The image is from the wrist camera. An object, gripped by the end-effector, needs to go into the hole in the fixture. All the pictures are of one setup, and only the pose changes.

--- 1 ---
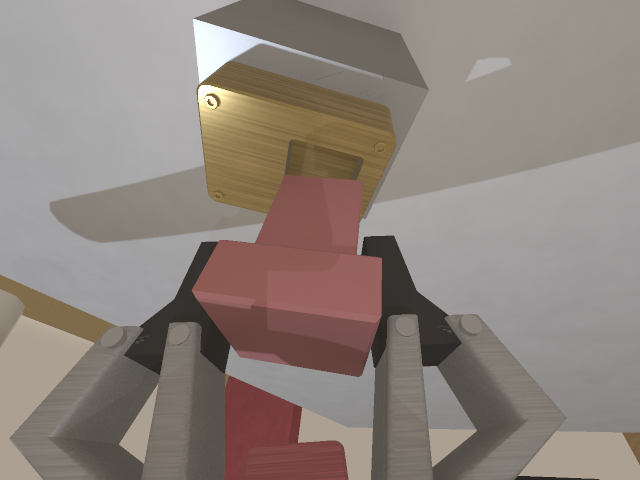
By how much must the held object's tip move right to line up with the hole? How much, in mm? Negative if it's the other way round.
-3.3
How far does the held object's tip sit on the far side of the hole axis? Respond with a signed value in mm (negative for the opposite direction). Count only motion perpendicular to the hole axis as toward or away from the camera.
3.7
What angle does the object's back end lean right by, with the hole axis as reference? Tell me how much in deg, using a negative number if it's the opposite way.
-3.3
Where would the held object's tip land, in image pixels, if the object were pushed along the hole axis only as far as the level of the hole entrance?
[326, 188]
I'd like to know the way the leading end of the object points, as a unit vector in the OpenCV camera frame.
[0.16, -0.74, 0.66]

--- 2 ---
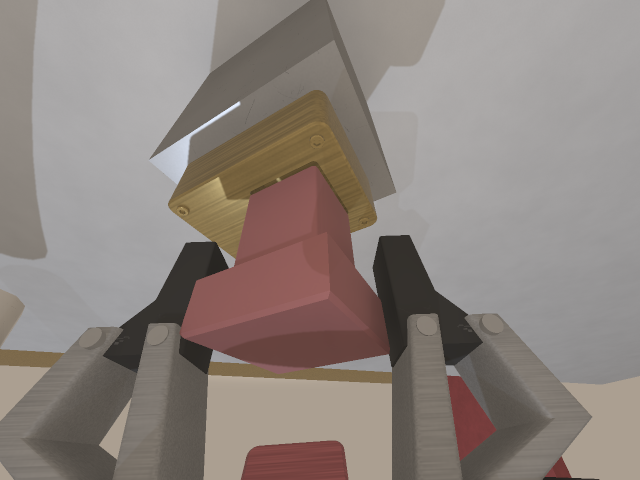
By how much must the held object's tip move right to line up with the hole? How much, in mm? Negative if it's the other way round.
0.0
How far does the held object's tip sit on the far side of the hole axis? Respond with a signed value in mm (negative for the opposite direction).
0.0
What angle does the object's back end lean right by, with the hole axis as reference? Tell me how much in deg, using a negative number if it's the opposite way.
-0.2
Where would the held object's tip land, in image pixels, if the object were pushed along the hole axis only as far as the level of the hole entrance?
[301, 203]
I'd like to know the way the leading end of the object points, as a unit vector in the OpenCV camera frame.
[-0.02, -0.76, 0.65]

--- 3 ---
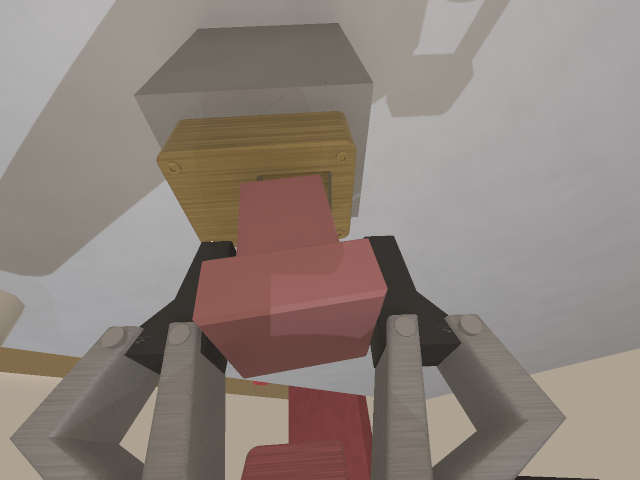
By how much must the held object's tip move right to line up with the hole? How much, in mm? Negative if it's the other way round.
4.6
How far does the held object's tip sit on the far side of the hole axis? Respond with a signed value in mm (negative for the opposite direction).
-3.4
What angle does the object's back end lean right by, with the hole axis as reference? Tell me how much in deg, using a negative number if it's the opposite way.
4.6
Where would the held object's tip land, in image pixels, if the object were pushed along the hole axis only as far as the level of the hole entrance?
[285, 195]
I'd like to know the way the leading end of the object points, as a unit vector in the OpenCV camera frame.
[-0.17, -0.73, 0.66]

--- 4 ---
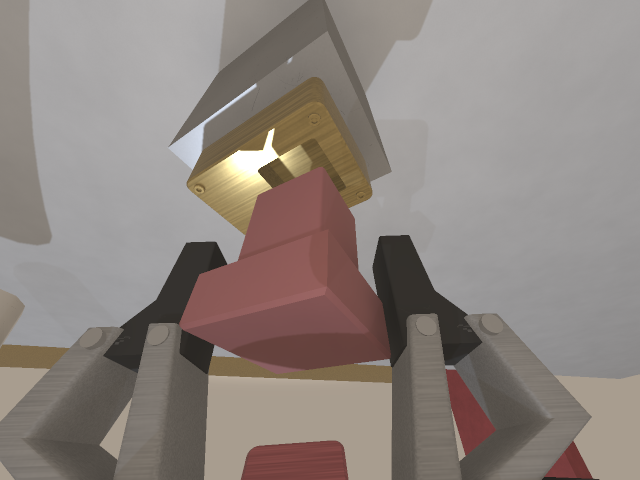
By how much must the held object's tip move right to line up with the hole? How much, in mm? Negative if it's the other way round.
-2.1
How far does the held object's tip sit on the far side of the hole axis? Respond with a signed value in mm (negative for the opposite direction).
-1.0
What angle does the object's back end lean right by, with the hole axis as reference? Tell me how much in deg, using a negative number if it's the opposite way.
-3.4
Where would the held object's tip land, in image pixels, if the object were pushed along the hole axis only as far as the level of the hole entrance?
[308, 177]
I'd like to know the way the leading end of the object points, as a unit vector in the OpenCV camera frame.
[0.03, -0.74, 0.67]

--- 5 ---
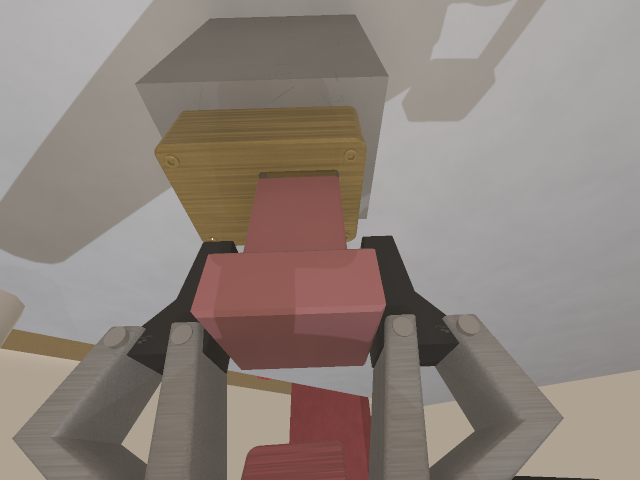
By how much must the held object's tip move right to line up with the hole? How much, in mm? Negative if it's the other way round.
0.0
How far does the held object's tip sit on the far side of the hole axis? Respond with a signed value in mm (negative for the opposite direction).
0.0
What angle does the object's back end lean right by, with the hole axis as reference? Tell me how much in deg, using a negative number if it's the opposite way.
0.0
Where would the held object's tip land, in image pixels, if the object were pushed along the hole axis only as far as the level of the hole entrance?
[301, 201]
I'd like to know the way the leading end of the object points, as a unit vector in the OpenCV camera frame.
[-0.03, -0.76, 0.65]

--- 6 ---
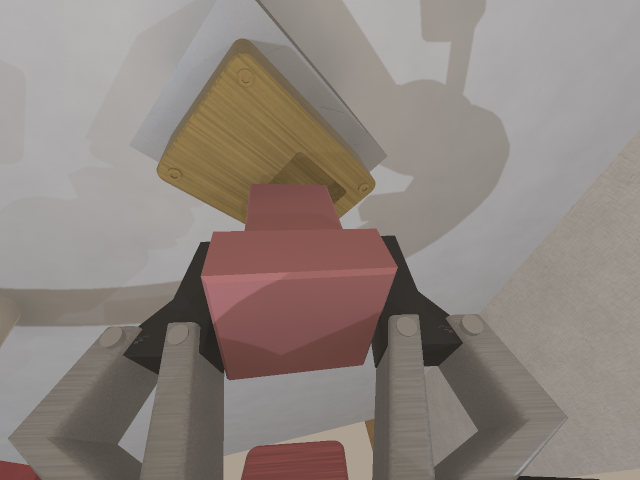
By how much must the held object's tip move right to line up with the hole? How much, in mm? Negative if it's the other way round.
6.8
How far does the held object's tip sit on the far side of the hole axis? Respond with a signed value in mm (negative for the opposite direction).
2.0
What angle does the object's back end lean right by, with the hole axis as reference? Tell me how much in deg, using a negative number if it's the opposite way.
-2.0
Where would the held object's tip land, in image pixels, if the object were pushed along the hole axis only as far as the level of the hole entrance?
[286, 203]
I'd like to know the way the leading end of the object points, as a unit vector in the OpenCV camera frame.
[-0.16, -0.60, 0.78]

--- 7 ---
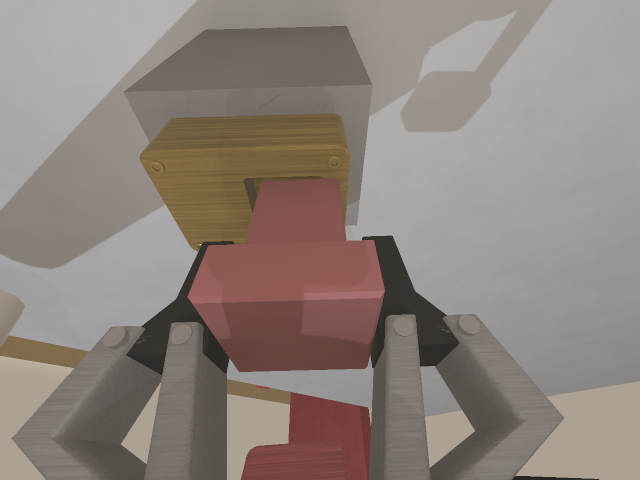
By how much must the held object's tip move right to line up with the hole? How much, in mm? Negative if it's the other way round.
-6.2
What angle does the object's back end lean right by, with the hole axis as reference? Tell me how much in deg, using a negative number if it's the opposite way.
-1.0
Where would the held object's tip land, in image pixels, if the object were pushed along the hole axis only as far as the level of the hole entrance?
[303, 207]
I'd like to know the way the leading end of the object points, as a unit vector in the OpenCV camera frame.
[-0.01, -0.70, 0.71]

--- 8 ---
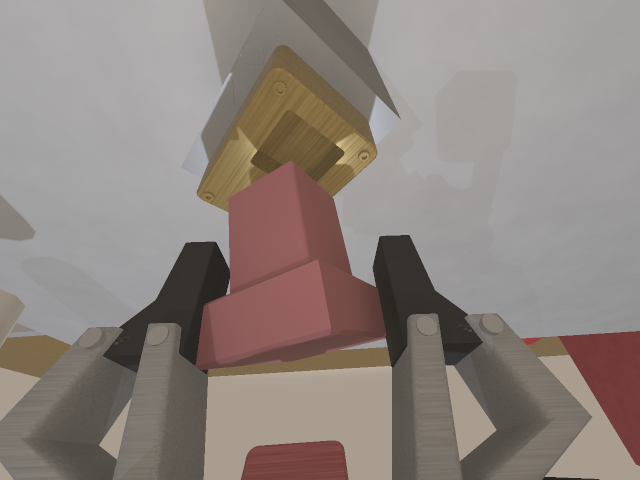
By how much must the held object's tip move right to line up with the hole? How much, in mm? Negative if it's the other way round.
4.2
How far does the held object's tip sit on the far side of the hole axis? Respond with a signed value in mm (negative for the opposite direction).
3.5
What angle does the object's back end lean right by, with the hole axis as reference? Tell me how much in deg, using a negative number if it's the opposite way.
9.7
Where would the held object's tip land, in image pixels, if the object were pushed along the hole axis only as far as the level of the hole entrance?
[286, 163]
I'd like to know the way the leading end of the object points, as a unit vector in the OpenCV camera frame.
[-0.18, -0.87, 0.45]
